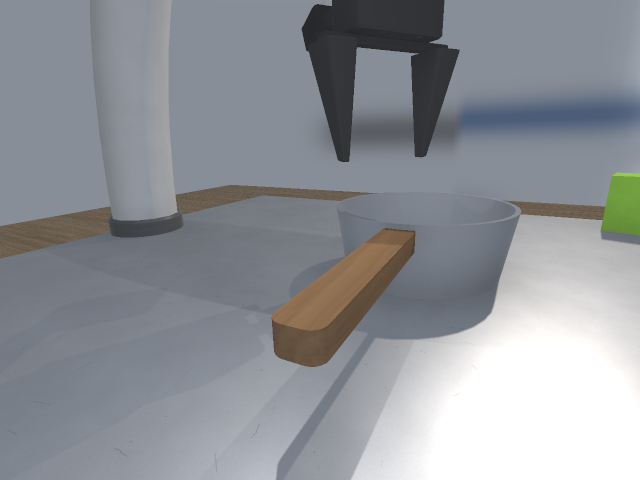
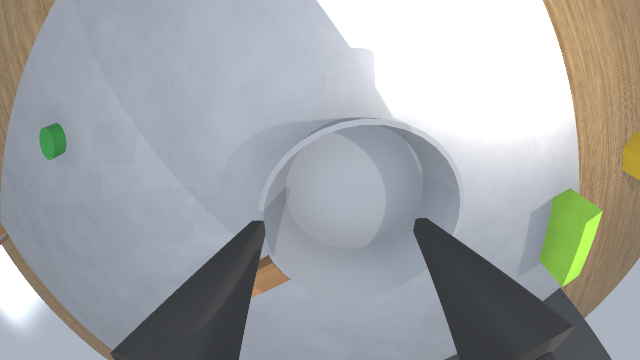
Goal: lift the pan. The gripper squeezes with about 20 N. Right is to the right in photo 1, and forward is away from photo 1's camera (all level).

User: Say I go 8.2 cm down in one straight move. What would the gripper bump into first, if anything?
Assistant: The pan
